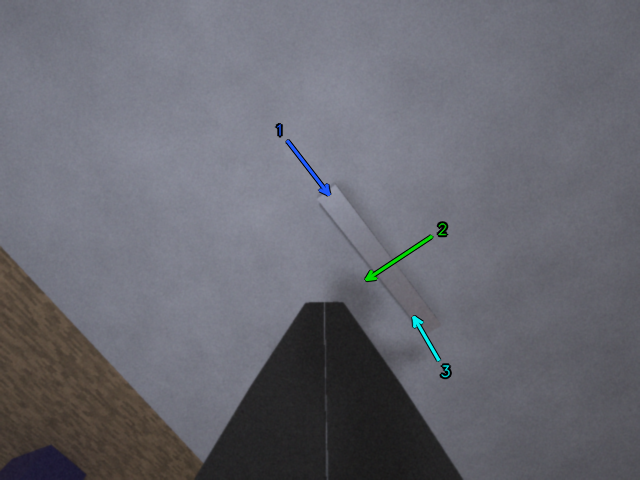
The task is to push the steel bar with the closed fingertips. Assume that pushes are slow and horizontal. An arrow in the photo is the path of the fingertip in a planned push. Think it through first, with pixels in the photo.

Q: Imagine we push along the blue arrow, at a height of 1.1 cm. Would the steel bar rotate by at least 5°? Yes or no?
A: Center of mass: (382, 263)
Path: (287, 141) to (328, 194)
The line of the push goes through the center of mass.
That leaves almost no lever to turn it.
Answer: No
